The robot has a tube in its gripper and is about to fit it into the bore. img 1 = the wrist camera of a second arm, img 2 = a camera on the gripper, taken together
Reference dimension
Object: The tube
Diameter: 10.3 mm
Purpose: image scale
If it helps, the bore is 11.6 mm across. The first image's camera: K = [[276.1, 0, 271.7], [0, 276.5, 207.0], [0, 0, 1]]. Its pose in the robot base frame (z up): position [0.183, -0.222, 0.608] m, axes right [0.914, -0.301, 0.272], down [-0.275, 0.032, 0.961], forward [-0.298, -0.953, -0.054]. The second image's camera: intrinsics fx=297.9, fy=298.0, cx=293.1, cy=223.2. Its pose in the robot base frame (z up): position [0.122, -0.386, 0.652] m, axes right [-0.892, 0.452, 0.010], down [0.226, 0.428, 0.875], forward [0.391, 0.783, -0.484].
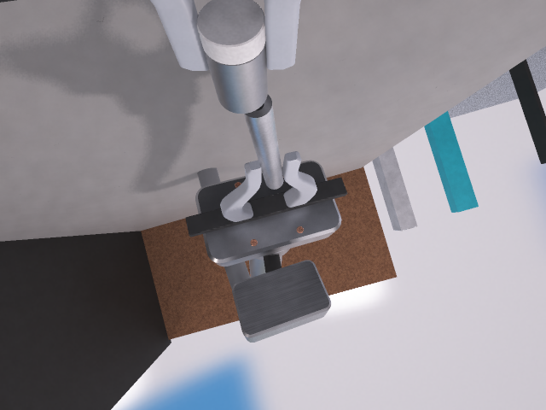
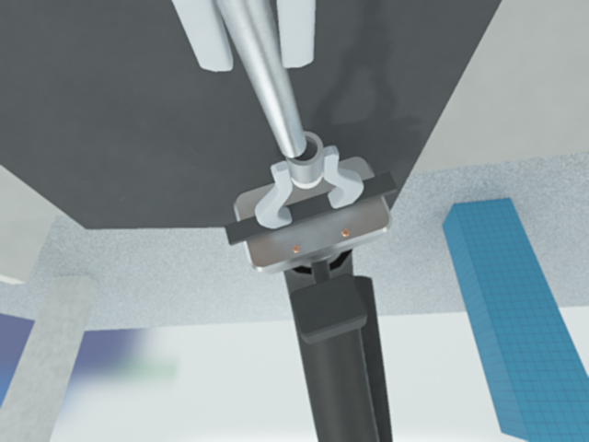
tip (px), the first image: (256, 104)
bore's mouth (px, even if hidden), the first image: (242, 92)
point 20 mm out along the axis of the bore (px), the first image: (248, 128)
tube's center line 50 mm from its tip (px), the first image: (271, 167)
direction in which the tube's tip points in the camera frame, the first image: [-0.09, -0.28, -0.96]
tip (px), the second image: (293, 145)
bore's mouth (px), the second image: (303, 148)
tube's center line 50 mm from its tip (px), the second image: (255, 36)
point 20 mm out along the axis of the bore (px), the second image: (300, 118)
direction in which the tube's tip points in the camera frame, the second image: [0.17, 0.25, 0.95]
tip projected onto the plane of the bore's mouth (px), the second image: (294, 152)
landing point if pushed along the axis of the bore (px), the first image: (255, 92)
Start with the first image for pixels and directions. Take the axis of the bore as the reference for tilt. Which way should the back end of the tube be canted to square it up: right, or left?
It should be canted left.
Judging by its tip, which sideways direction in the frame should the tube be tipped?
Right
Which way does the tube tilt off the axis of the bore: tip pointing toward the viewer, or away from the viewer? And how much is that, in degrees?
toward, 0.2 deg
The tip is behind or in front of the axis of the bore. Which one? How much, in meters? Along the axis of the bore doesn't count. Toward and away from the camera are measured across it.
in front, 0.0008 m
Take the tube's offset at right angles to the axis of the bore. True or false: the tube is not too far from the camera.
True
